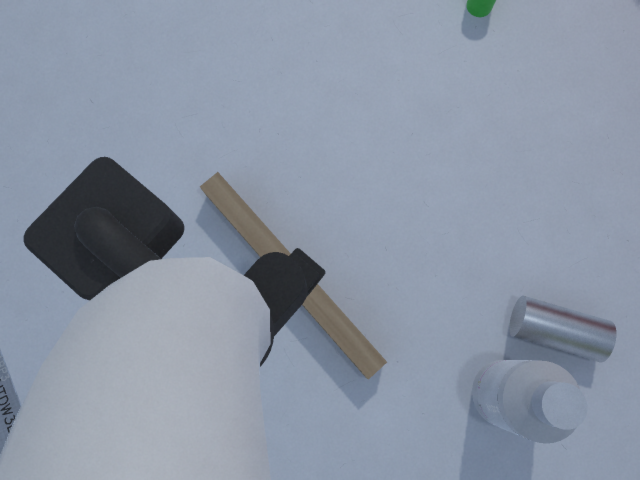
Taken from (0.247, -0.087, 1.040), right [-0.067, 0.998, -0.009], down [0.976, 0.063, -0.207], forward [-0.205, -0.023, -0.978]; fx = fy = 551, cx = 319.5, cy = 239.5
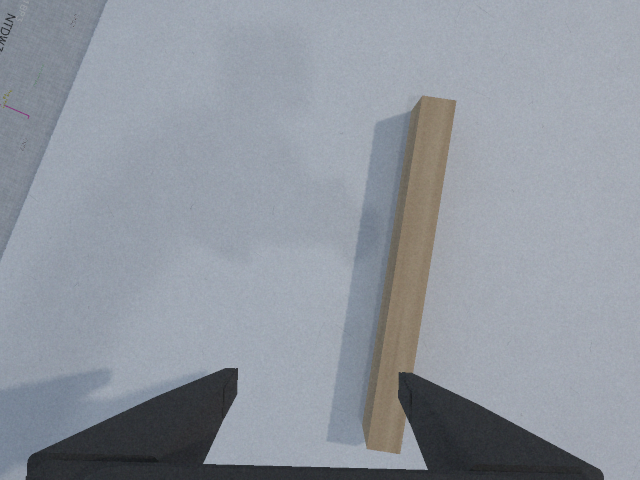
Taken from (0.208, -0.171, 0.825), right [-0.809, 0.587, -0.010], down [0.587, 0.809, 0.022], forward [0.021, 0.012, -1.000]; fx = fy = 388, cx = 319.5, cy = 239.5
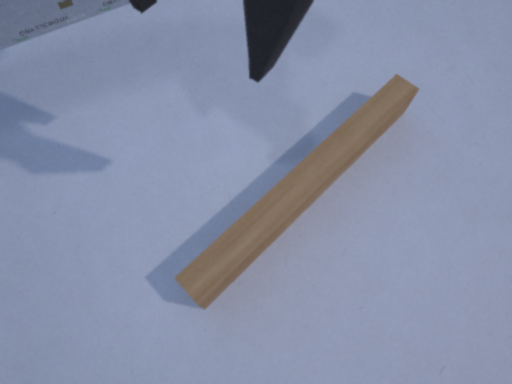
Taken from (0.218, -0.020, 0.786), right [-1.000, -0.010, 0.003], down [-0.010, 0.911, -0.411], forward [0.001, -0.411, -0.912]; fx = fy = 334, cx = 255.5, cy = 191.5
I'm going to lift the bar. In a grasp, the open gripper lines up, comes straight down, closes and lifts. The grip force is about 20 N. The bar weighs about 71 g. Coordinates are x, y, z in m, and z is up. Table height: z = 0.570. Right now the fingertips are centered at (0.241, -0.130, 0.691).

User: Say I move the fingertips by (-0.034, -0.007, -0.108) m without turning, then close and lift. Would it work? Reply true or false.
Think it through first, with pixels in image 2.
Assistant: Open fingertips: (312, 273) and (402, 275)
Their height above the table: 0.013 m
Way in: a finger hits the bar at (408, 271).
Answer: false
